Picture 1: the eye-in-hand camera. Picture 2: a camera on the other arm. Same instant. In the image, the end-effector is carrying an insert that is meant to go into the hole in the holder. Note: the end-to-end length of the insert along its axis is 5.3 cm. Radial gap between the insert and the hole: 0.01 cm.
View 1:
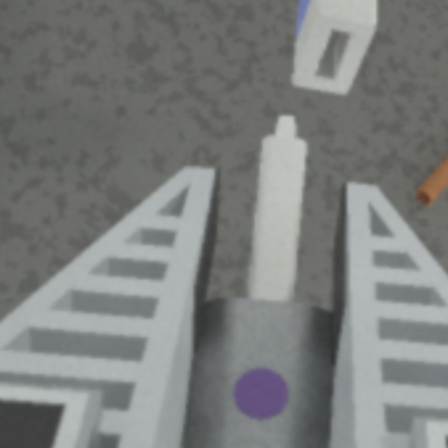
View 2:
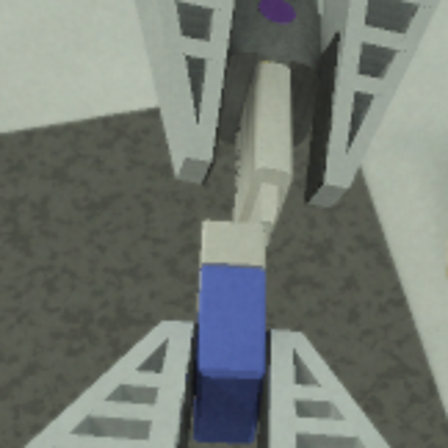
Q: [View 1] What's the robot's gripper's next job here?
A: Turn the insert 8 degrees clockwise, as seen from its tail end. Shift the insert 6 mm right and 5 mm toward the camera. Then guide it straight in.
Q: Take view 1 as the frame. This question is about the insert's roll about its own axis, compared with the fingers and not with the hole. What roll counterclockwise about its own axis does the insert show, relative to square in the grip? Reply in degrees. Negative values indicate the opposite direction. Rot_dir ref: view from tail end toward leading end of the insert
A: 0
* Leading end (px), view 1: (285,131)
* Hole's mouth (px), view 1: (332,57)
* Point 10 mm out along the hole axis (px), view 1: (328,118)
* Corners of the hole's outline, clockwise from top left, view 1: (332,30), (351,34), (332,81), (314,77)
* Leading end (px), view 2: (261,239)
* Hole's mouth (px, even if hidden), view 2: (230,263)
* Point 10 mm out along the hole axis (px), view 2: (231,208)
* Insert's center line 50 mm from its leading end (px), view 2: (263,22)
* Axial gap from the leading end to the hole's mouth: 10 mm
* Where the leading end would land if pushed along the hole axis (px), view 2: (261,291)
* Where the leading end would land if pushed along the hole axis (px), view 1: (290,73)
